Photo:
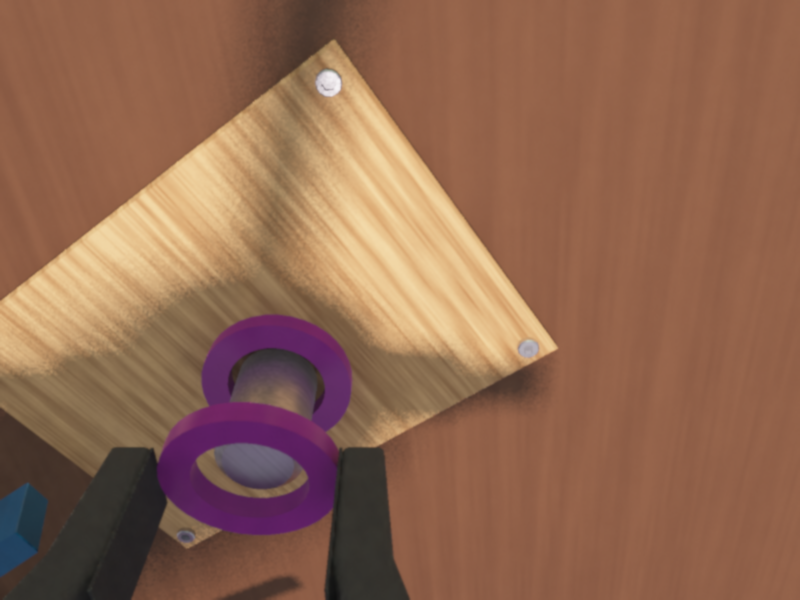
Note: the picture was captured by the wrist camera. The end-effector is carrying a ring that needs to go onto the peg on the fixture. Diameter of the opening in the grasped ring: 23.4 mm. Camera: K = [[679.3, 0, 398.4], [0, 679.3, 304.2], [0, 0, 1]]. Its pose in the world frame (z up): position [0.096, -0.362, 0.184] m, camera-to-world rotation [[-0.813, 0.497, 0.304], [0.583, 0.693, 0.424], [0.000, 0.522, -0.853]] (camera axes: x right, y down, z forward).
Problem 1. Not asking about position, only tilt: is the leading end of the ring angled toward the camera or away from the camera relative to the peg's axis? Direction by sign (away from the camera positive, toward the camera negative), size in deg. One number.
-6

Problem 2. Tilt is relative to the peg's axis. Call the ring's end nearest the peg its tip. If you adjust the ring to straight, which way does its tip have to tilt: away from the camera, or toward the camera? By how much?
Away from the camera, 6 degrees

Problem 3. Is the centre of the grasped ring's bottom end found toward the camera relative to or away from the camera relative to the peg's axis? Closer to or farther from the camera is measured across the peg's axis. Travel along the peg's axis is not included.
Toward

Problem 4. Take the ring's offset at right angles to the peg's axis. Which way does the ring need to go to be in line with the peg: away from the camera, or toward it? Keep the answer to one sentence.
It needs to go away from the camera.

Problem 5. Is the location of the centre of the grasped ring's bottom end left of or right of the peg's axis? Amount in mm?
1 mm left

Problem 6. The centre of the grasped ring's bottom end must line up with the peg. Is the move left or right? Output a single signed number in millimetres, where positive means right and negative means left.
1

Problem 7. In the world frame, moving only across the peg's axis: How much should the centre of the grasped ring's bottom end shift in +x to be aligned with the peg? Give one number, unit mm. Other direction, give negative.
2

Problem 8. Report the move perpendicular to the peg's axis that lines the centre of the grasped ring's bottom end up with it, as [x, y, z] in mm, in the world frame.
[1.8, 2.4, 0.0]

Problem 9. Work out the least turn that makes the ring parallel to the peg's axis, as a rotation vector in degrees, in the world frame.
[5, -4, 0]

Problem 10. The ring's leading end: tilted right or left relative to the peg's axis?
Left

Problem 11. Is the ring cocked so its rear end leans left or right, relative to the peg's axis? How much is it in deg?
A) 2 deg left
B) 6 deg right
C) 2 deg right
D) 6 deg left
C
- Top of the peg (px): (257, 463)
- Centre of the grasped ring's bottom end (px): (254, 462)
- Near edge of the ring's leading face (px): (269, 403)
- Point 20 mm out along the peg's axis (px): (238, 542)
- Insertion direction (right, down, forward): [0.00, -0.52, 0.85]
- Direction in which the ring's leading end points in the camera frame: [0.00, -0.62, 0.79]
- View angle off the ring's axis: 52 deg
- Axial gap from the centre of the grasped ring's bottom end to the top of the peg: 3 mm
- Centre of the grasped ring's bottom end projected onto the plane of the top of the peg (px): (256, 453)
